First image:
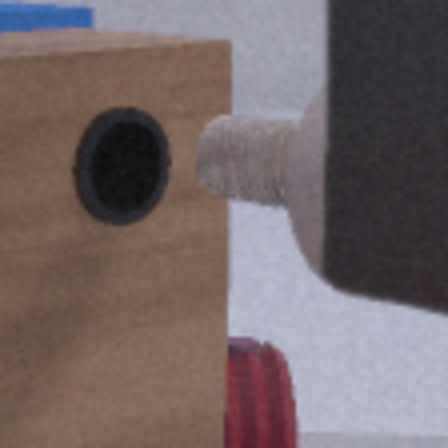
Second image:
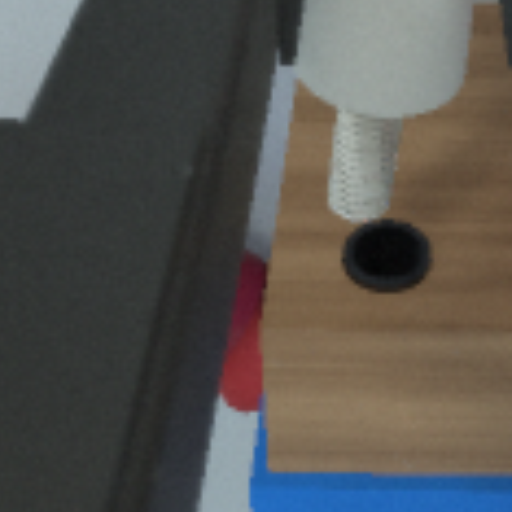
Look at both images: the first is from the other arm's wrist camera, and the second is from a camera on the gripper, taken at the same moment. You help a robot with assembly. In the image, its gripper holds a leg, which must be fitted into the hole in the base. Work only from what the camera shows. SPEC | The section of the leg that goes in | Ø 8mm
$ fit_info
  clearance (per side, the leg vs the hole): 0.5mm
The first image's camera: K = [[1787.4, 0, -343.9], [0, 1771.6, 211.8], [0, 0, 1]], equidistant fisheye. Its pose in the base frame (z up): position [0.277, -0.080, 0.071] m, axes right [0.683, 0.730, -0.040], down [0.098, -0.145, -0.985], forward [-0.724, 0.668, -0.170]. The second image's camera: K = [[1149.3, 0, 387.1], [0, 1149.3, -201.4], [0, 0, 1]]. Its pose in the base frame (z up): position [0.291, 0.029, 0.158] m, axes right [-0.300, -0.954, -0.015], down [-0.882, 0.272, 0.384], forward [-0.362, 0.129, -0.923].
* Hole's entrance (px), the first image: [126, 167]
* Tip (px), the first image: [227, 155]
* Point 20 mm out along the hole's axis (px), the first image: [274, 193]
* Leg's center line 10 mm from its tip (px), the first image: [294, 165]
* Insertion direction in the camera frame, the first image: [-0.43, -0.14, 0.89]
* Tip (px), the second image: [358, 198]
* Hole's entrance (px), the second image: [387, 251]
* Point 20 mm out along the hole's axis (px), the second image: [387, 124]
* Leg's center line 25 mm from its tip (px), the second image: [382, 32]
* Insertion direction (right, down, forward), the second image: [0.00, 0.92, 0.38]
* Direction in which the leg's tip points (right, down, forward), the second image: [-0.12, 0.90, 0.42]
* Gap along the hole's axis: 10.3 mm
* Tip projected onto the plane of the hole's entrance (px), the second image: [359, 262]
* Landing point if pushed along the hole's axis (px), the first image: [154, 143]

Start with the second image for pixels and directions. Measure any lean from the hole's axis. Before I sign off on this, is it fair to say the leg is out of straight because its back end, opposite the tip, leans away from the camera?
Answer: No

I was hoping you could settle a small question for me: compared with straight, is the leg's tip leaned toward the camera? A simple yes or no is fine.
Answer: No

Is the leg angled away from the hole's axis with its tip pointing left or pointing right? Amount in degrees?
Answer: Left, 7°

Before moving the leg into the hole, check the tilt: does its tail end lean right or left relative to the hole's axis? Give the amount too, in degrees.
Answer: Right, 7°

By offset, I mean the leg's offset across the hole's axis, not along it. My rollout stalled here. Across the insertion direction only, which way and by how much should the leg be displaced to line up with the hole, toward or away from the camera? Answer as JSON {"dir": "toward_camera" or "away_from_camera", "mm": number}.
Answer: {"dir": "away_from_camera", "mm": 1.8}

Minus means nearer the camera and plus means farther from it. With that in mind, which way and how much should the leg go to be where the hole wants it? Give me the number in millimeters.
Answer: +1.8 mm

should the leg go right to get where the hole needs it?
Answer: yes

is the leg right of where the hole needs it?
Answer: no

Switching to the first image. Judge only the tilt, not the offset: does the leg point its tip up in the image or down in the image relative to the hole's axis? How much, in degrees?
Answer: Down, 1°

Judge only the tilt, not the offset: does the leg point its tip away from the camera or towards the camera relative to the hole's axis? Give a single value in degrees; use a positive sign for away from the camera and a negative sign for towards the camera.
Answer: +7

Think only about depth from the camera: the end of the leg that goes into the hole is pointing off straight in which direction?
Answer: Away from the camera
